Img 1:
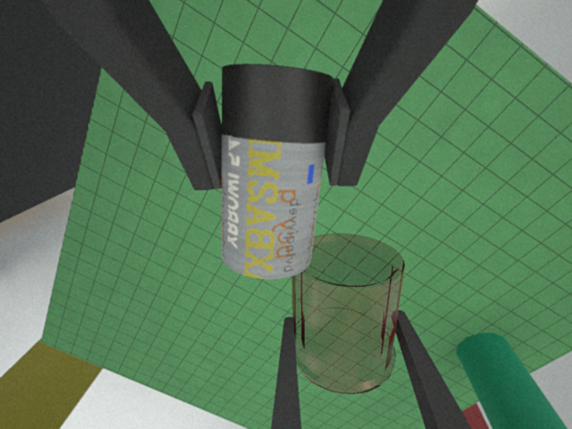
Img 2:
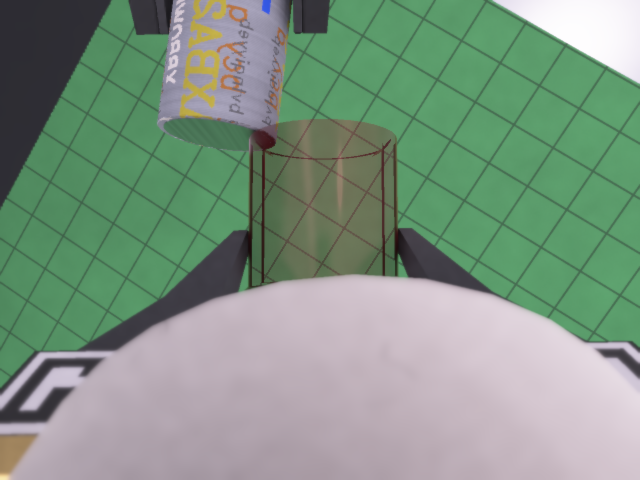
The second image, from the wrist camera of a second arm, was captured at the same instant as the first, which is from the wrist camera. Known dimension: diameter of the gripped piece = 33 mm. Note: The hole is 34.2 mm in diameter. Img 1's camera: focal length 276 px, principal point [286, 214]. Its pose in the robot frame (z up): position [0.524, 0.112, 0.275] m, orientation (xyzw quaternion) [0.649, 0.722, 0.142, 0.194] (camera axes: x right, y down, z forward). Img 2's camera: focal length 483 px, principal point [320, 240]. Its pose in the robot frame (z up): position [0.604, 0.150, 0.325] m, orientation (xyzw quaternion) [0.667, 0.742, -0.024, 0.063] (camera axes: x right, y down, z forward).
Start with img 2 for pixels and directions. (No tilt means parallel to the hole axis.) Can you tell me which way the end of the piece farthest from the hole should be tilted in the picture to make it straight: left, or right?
Left
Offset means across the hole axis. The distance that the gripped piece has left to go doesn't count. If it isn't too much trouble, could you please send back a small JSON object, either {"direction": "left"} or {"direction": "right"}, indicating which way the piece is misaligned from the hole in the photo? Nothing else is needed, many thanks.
{"direction": "left"}
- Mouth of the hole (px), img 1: [345, 255]
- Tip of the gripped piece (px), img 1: [266, 254]
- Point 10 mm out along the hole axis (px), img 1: [347, 231]
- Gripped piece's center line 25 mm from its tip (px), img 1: [271, 190]
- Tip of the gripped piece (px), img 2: [217, 136]
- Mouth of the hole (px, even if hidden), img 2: [323, 142]
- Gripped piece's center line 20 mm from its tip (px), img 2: [226, 68]
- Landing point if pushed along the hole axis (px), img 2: [217, 142]
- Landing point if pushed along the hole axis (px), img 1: [267, 258]
